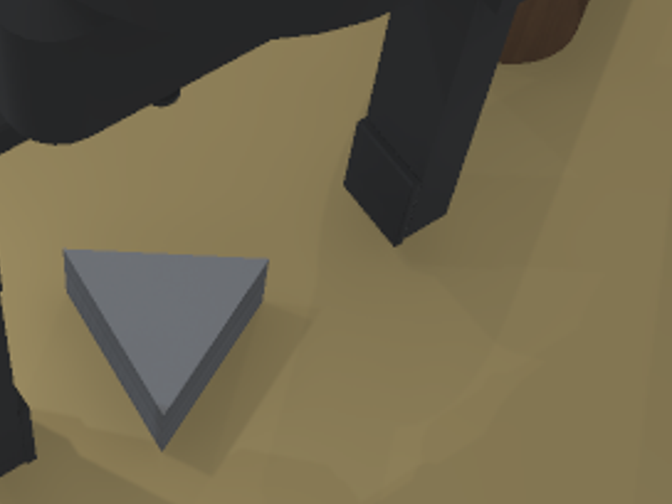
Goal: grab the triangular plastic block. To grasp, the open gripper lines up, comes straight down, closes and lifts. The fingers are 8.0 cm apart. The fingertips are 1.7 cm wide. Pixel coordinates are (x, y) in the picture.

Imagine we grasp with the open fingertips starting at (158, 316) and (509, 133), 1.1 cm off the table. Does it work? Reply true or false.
false
